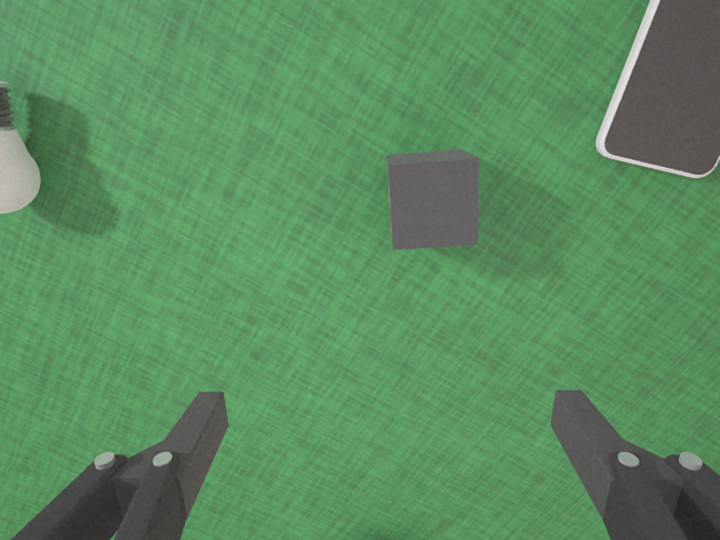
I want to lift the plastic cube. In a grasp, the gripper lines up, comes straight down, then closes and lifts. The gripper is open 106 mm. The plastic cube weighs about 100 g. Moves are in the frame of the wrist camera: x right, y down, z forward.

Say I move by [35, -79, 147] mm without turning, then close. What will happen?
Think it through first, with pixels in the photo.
Open fingertips: [346, 218] and [511, 216]
Their height above the table: 10 mm
Way in: clear.
The fingers overlap it by 38 mm from their tips.
Width at the pads: 48 mm
Once gripped, the pads press on it head-on.
Weight: about 100 g
Center of mass: [429, 197], 17 mm horizontally from the middle of where it's gripped
The pads can hold that.
Answer: It's held firmly, and lifts cleanly.

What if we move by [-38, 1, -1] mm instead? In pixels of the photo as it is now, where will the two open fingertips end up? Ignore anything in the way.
[110, 412] and [436, 411]

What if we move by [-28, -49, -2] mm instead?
[138, 261] and [466, 257]
